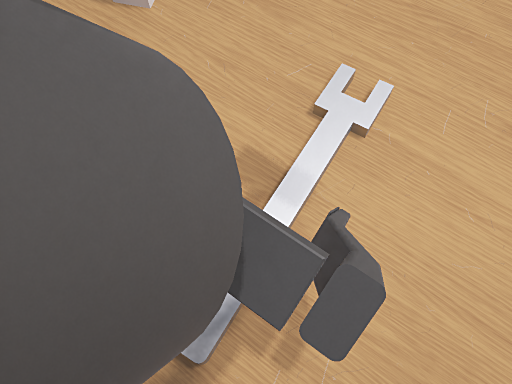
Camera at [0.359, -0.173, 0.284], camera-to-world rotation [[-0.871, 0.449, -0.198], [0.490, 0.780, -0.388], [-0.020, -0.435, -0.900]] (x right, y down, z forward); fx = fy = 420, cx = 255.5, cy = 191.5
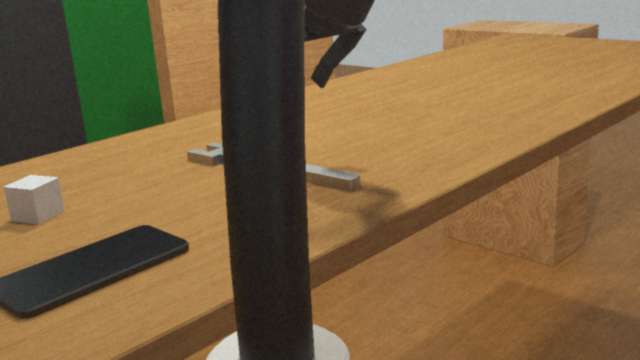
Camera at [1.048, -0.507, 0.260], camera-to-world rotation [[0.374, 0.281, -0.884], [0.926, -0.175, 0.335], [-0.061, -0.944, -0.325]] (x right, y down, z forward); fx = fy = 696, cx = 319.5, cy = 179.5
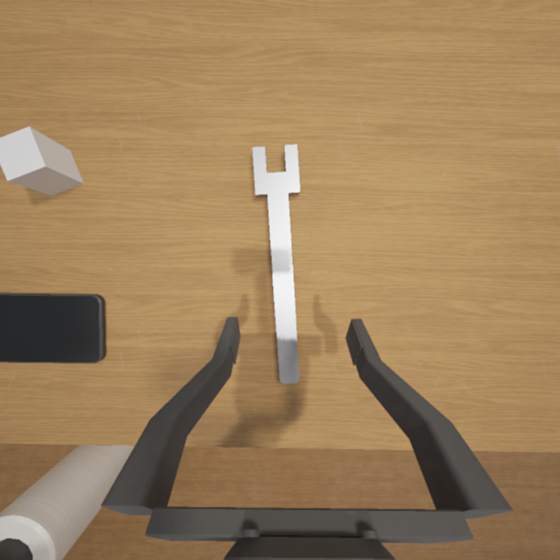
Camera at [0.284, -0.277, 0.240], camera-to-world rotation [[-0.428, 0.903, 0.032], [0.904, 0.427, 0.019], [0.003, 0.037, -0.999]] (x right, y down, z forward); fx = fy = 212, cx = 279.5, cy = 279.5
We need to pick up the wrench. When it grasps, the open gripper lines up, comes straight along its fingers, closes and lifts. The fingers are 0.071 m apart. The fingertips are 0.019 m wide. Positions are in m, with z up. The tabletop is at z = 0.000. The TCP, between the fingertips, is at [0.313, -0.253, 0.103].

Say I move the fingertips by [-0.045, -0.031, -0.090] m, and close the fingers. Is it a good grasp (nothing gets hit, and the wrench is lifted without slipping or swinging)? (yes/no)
yes

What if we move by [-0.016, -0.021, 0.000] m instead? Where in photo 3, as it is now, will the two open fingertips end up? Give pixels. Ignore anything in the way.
[219, 291] and [328, 292]

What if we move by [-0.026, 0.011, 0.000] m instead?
[272, 297] and [380, 299]
